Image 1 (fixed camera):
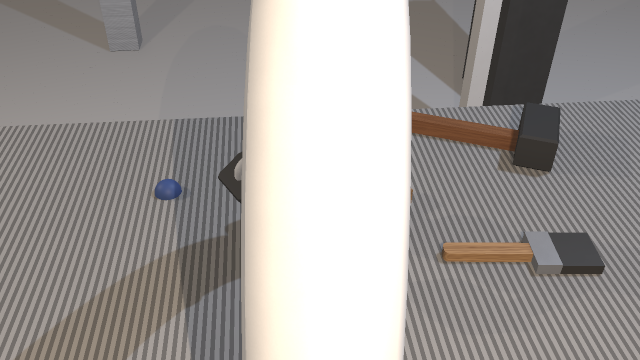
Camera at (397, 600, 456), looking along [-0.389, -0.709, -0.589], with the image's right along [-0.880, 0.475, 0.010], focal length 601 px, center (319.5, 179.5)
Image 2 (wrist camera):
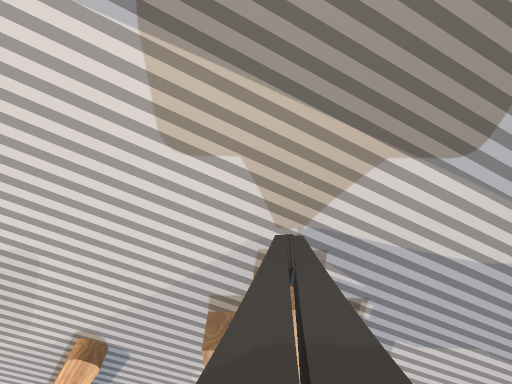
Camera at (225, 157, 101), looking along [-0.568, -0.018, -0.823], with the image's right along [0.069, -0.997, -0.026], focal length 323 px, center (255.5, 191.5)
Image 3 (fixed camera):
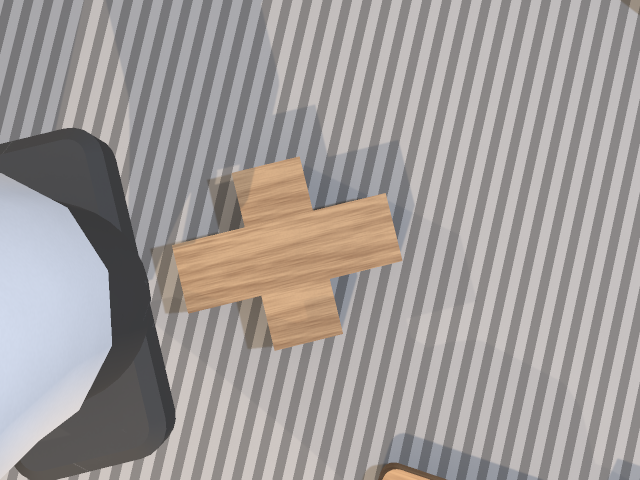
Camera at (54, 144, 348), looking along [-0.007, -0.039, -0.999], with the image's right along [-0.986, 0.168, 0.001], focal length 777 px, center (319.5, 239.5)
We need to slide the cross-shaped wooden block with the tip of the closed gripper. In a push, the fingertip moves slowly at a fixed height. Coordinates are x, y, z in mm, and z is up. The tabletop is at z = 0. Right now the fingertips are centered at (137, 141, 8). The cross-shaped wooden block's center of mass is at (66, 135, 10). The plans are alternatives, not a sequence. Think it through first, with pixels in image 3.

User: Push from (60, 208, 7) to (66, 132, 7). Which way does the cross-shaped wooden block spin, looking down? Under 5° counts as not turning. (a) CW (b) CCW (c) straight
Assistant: Center of mass: (288, 253)
Path: (330, 418) to (289, 247)
Looking along the push, its line passes 1 mm right of the center of mass.
That leaves almost no lever to turn it.
Answer: c

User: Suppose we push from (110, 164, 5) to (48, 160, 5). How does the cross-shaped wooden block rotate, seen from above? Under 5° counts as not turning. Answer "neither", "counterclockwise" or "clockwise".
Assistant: Center of mass: (288, 253)
Path: (202, 337) to (338, 303)
Looking along the push, its line passes 27 mm right of the center of mass.
Pushing on the right turns it counterclockwise.
Answer: counterclockwise

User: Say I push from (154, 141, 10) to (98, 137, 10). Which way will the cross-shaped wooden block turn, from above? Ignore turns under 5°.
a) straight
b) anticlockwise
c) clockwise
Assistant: Center of mass: (288, 253)
Path: (91, 301) to (216, 271)
The line of the push goes through the center of mass.
That leaves almost no lever to turn it.
Answer: a
